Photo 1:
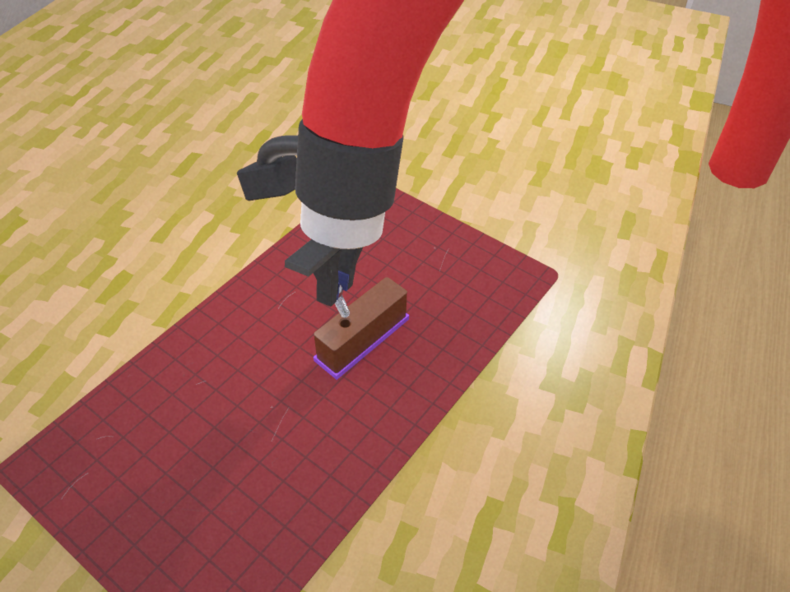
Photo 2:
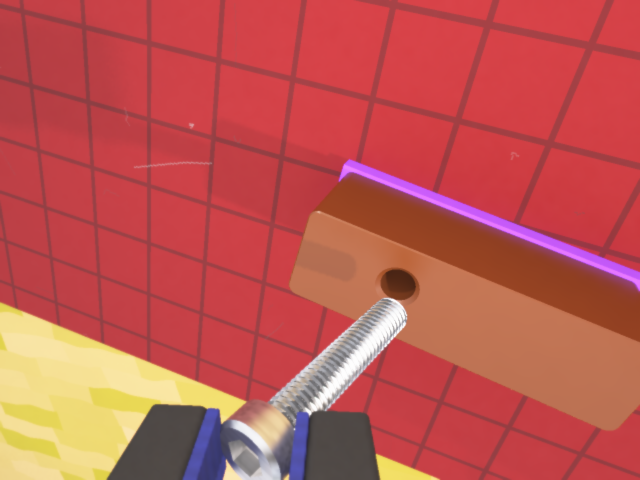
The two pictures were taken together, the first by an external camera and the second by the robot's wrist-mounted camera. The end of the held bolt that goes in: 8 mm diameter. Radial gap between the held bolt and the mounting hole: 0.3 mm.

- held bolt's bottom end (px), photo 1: (345, 313)
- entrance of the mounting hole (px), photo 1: (345, 322)
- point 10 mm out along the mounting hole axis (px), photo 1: (344, 314)
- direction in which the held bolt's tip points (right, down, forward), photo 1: [0.12, 0.42, 0.90]
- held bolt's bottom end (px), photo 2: (391, 312)
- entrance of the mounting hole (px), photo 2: (397, 287)
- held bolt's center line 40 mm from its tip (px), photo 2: (274, 429)
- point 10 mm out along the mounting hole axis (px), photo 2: (389, 309)
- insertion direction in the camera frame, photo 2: [0.31, -0.42, 0.85]
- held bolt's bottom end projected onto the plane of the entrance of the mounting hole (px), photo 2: (400, 287)
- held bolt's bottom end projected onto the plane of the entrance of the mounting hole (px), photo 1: (345, 322)
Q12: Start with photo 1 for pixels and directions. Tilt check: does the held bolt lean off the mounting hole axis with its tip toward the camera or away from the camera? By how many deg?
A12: away, 14°
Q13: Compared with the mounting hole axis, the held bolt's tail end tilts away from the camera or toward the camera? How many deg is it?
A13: toward, 14°
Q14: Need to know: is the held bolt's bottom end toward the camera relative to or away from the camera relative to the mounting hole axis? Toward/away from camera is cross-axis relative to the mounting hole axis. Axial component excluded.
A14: away
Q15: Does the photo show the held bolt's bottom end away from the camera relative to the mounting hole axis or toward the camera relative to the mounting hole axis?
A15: away
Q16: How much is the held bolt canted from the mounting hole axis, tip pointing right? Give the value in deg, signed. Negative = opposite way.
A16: 9
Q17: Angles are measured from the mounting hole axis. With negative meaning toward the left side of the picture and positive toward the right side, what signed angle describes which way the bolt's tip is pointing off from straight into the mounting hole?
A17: +9°
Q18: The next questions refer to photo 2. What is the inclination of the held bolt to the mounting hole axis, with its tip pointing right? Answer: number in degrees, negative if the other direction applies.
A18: 17
